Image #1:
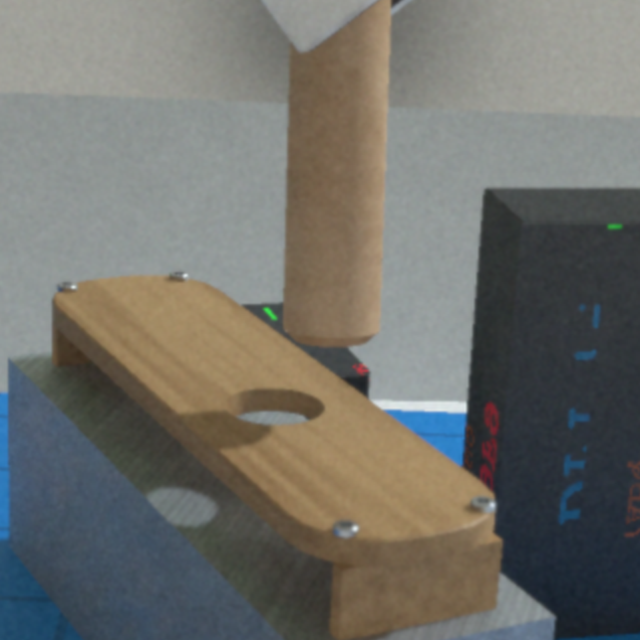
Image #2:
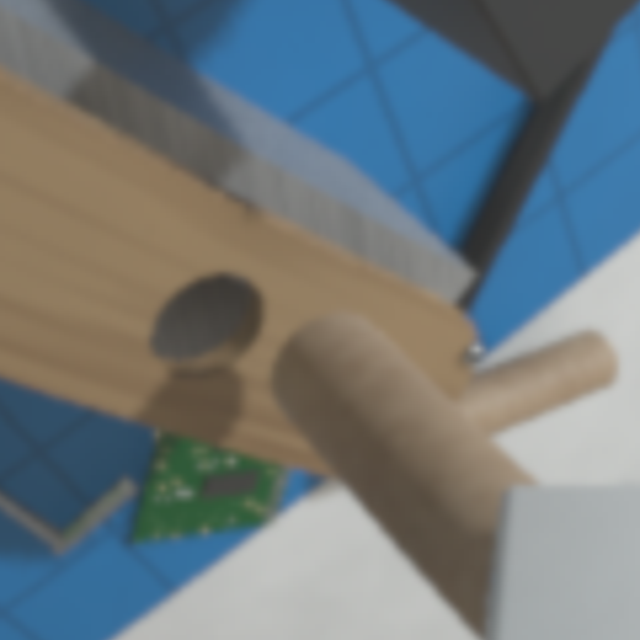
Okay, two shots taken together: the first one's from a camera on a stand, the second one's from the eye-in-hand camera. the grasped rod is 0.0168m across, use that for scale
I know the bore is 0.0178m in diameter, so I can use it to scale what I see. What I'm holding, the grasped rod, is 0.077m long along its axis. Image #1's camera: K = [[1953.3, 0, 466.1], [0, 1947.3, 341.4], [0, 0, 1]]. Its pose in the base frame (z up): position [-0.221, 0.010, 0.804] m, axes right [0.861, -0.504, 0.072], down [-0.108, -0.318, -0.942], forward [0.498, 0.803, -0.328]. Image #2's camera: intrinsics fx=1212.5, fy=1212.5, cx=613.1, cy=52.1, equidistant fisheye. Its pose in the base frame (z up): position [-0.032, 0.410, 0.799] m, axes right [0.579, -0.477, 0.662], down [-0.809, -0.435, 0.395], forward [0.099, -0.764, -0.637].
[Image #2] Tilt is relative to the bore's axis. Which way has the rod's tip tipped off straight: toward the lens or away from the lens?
Away from the lens, by 9°.
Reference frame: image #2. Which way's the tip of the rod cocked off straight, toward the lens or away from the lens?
Away
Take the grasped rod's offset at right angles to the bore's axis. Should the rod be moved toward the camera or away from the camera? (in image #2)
toward the camera
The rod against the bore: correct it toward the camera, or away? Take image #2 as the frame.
toward the camera
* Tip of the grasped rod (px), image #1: [331, 340]
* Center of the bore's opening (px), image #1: [274, 406]
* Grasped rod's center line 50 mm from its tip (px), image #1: [339, 48]
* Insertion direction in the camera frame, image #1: [-0.07, 0.94, 0.33]
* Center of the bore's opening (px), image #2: [208, 327]
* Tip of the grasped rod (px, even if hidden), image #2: [321, 361]
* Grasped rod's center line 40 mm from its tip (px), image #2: [484, 534]
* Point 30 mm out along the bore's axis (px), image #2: [319, 463]
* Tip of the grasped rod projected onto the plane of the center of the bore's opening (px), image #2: [271, 304]
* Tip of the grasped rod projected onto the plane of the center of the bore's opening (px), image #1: [327, 415]
